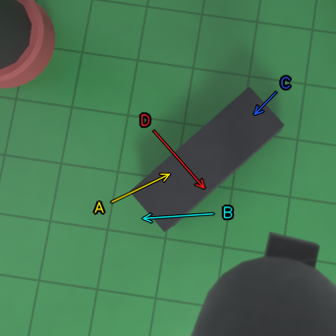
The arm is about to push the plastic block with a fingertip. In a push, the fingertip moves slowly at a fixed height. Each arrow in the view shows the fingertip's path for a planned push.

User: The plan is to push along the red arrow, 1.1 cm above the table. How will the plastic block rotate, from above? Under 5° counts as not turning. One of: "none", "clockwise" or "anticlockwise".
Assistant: anticlockwise
